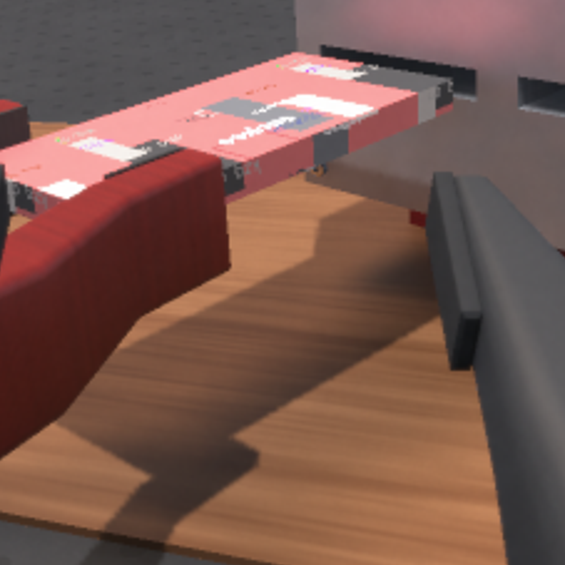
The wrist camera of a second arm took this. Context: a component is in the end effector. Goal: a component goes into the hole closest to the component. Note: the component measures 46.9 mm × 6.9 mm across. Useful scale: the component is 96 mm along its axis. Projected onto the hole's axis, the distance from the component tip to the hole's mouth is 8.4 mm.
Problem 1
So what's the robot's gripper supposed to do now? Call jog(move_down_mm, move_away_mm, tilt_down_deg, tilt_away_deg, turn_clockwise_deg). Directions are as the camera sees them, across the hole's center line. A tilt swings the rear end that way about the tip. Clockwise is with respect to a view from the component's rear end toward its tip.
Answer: jog(0.1, 0.1, 0, 0, 0)
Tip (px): [371, 79]
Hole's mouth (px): [394, 71]
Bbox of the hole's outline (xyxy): [319, 44, 477, 101]
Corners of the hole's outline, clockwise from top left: [319, 44], [476, 69], [477, 101], [320, 72]
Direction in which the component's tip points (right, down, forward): [0.72, -0.32, 0.61]
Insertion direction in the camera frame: [0.73, -0.32, 0.61]
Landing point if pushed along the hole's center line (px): [394, 70]
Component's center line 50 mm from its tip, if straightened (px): [214, 137]
